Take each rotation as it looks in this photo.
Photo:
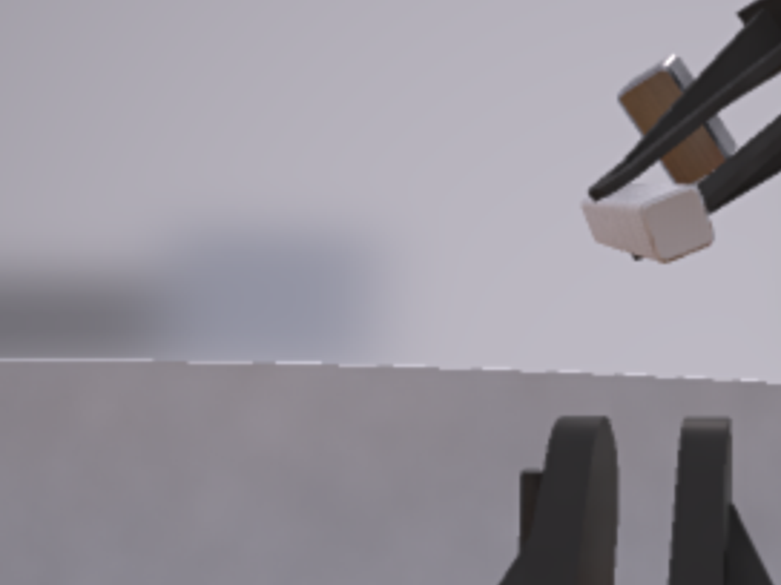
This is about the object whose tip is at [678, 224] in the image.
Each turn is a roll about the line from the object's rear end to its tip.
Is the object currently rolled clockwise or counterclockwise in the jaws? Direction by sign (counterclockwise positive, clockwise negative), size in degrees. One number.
-14.1
